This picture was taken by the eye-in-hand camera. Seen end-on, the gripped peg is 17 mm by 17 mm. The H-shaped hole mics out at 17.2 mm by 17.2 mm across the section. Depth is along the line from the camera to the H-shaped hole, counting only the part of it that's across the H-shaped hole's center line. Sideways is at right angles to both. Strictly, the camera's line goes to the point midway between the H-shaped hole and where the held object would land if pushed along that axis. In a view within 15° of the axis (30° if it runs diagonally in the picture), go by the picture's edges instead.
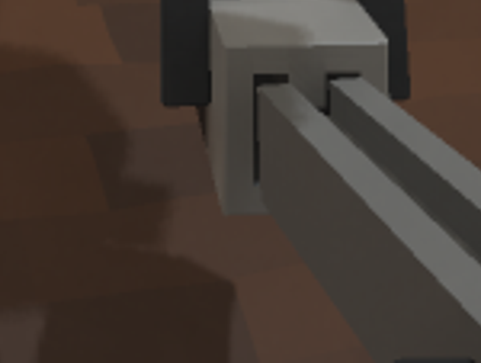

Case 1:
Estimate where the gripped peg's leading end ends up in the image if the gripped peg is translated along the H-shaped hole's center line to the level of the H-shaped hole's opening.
(309, 132)
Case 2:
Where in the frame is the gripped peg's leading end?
(311, 138)
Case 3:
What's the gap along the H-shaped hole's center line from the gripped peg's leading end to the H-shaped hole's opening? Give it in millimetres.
2 mm
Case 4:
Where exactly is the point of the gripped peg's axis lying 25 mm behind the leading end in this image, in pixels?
(362, 191)
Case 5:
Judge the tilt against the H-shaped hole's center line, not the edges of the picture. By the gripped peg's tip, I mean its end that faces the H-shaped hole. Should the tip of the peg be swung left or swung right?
It should be swung right.
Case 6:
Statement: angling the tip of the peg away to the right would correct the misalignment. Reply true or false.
true
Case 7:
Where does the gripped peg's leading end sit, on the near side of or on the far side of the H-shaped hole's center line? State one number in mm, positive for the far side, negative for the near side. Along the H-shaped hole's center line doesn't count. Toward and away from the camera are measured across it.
1
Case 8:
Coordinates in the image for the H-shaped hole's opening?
(307, 128)
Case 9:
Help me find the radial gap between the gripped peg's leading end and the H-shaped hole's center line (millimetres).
1 mm
